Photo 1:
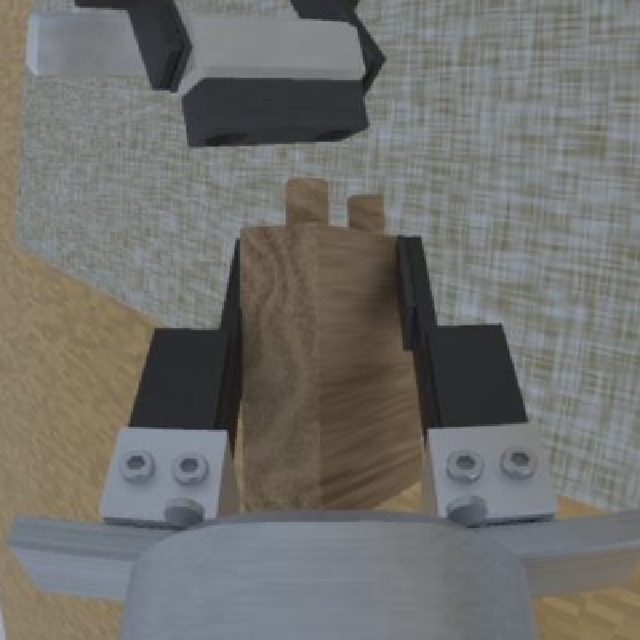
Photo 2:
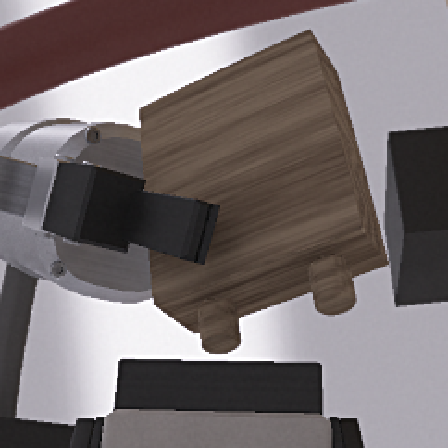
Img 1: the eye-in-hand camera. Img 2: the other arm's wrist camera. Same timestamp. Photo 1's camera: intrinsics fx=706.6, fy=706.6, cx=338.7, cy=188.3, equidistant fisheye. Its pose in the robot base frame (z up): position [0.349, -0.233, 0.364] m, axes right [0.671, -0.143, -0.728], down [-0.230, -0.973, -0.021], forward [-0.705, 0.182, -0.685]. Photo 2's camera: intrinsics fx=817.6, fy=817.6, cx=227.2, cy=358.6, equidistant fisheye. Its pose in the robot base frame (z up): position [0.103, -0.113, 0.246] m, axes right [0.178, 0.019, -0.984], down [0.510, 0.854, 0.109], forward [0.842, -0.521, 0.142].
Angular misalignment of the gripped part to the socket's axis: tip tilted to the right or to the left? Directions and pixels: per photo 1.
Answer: Right

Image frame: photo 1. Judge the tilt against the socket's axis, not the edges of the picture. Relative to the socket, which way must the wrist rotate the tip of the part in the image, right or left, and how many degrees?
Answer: Left, 10 degrees

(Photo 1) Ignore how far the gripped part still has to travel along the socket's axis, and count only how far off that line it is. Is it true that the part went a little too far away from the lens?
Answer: Yes

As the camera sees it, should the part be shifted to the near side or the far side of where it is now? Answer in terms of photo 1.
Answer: the near side

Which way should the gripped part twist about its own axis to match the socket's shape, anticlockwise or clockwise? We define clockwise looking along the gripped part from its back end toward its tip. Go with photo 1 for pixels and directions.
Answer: Anticlockwise

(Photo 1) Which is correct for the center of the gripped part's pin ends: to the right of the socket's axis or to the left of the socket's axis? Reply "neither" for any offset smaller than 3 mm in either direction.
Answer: Right

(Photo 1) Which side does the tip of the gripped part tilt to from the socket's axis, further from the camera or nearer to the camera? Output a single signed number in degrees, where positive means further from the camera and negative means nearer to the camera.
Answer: 1

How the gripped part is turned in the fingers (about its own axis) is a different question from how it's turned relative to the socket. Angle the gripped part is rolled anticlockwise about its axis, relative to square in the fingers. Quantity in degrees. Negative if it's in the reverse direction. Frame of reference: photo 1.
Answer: 29
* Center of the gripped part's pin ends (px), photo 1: (338, 189)
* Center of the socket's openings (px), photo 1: (282, 137)
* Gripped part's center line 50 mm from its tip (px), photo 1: (341, 421)
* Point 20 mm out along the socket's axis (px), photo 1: (298, 229)
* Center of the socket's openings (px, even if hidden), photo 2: (220, 375)
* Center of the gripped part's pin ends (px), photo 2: (277, 326)
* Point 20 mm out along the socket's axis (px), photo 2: (224, 292)
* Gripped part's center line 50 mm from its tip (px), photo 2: (246, 142)
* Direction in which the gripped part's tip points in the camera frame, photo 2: [0.11, 0.89, -0.44]
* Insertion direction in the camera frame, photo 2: [-0.03, 0.86, -0.51]
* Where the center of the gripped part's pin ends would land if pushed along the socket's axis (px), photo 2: (277, 379)
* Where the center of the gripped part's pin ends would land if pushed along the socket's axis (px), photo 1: (328, 134)

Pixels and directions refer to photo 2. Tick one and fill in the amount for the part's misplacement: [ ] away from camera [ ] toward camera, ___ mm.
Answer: Away from camera, 1.0 mm

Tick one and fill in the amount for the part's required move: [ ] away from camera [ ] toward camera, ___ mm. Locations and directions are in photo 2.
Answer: Toward camera, 1.0 mm

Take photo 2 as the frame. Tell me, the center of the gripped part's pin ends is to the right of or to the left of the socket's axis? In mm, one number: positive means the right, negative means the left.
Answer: 11.1

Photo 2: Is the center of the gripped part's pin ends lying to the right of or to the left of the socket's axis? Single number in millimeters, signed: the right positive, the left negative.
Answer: 11.1
